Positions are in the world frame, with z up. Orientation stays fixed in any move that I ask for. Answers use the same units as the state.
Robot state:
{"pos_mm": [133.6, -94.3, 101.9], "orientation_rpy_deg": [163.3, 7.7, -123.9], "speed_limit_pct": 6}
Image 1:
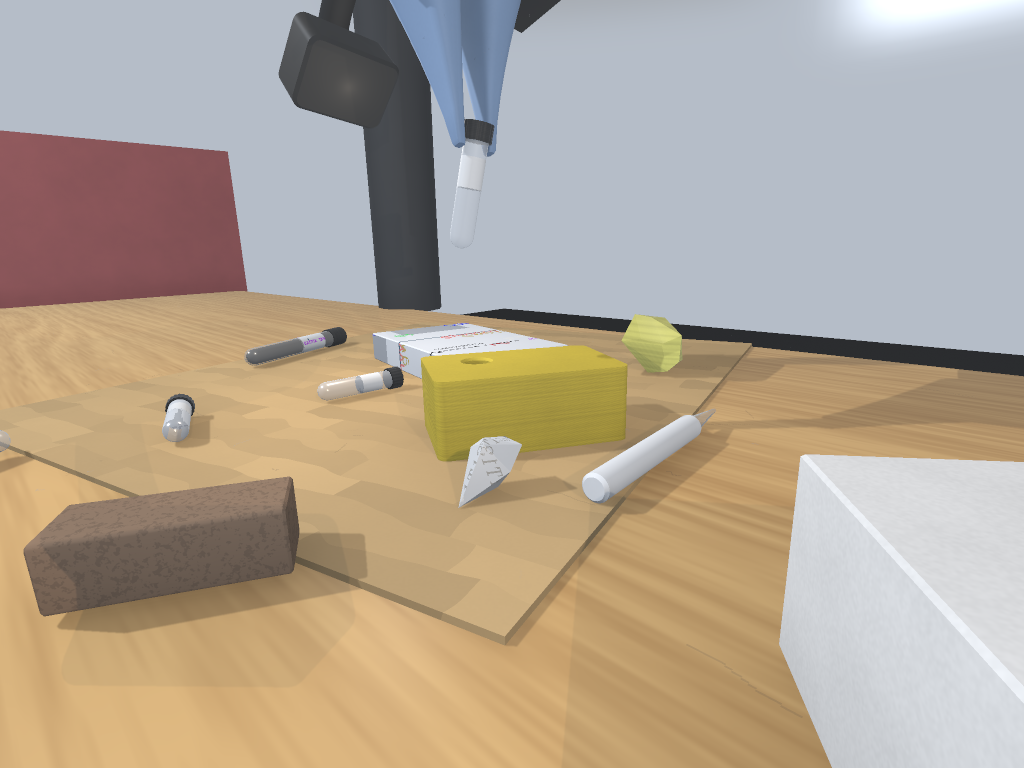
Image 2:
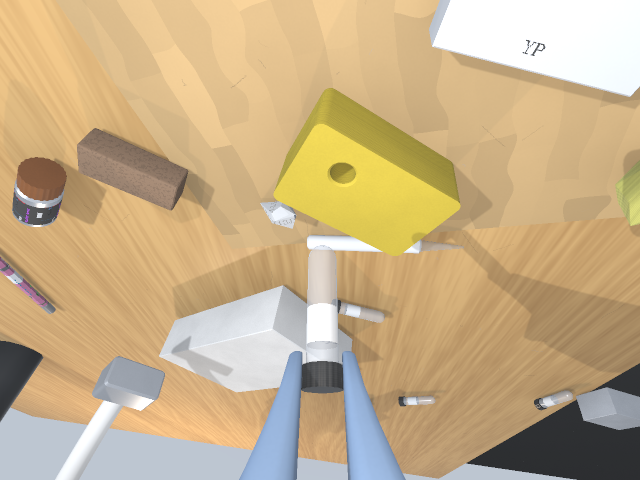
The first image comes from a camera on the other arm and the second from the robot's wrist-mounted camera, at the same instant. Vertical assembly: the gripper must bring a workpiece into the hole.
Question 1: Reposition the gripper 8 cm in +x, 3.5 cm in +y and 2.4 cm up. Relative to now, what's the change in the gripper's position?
[80.0, 35.0, 24.0]
